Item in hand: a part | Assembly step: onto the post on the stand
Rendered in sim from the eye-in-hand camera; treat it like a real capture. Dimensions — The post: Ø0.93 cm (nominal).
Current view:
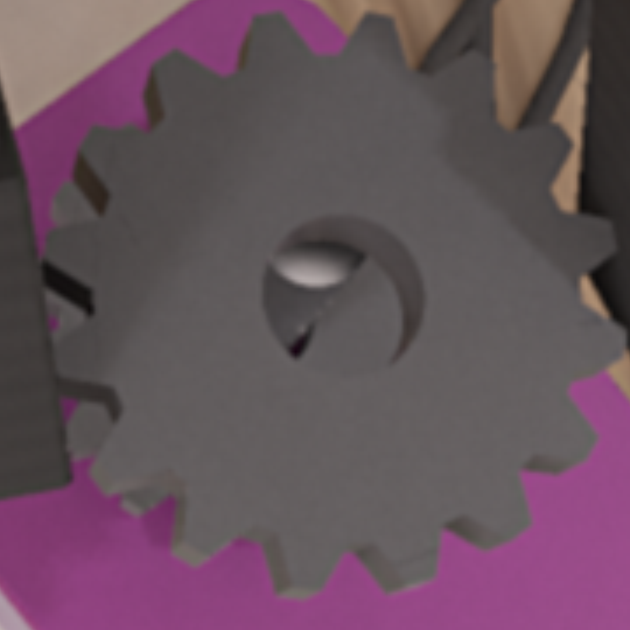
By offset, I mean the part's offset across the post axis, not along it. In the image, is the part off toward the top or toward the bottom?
Bottom
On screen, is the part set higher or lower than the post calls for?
lower
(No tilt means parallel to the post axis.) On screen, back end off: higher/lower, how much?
Higher, 2°
